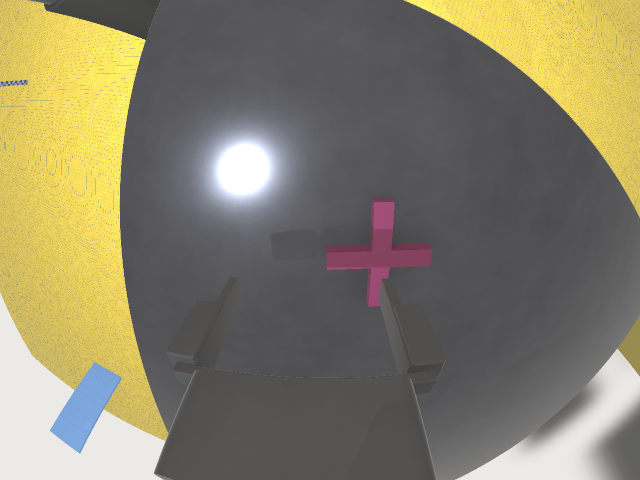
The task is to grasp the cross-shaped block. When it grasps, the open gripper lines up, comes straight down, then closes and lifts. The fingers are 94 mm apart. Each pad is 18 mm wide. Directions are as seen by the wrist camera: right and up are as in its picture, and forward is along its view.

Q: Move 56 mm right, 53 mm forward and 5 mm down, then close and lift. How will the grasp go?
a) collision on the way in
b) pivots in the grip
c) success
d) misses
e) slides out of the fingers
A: c
